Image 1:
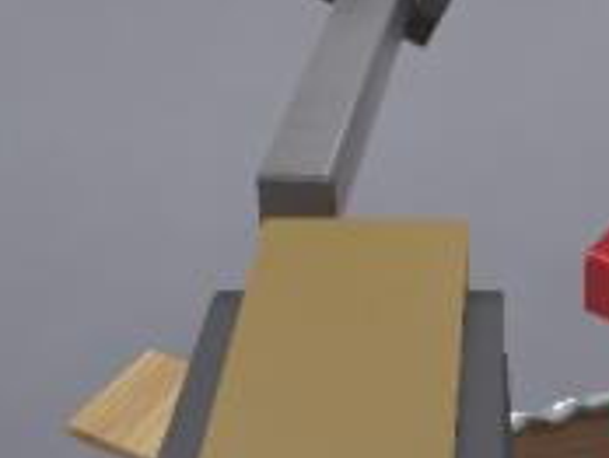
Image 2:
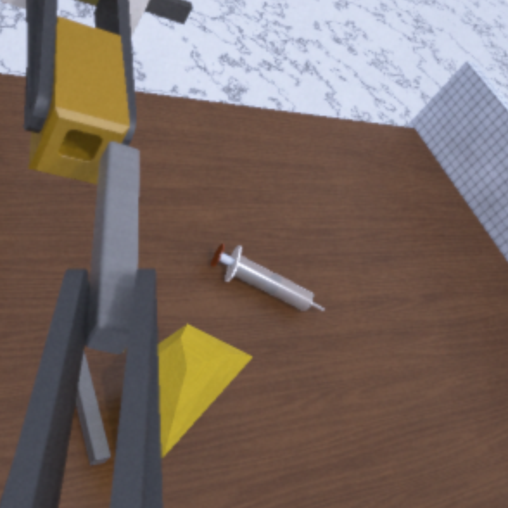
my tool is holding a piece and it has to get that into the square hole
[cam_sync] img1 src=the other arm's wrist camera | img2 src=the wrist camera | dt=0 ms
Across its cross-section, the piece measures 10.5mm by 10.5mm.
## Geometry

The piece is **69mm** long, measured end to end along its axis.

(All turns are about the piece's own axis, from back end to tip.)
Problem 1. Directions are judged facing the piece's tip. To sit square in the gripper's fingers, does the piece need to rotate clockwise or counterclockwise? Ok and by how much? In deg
25° clockwise
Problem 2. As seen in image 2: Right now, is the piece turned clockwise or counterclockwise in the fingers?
Clockwise
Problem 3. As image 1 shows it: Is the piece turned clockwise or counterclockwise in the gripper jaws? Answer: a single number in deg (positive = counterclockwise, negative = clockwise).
+25
